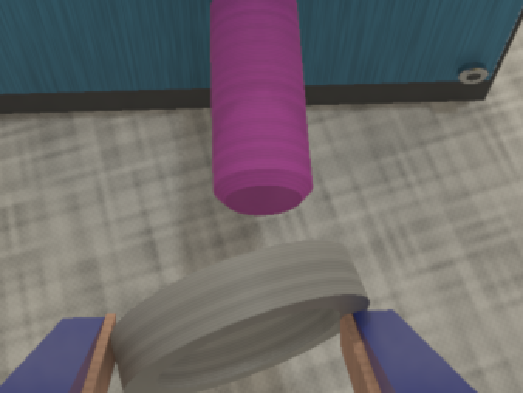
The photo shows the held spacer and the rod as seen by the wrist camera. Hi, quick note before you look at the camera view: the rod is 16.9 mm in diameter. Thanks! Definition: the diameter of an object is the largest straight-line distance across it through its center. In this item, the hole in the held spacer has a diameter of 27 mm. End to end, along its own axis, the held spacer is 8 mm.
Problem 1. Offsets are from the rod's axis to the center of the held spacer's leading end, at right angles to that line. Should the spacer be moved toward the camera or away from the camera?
away from the camera
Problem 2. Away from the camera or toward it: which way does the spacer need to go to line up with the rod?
away
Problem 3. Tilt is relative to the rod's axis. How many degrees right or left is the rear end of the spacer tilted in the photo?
17° right.
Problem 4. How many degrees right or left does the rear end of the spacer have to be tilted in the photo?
17° left.
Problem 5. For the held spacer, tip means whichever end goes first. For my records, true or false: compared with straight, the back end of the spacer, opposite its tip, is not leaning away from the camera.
False
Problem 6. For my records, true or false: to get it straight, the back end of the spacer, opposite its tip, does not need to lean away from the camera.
True
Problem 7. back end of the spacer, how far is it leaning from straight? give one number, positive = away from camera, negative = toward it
+2°
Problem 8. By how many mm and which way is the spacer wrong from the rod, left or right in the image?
5.4 mm left
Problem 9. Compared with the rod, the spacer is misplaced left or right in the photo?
Left
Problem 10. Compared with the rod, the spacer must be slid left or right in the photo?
Right
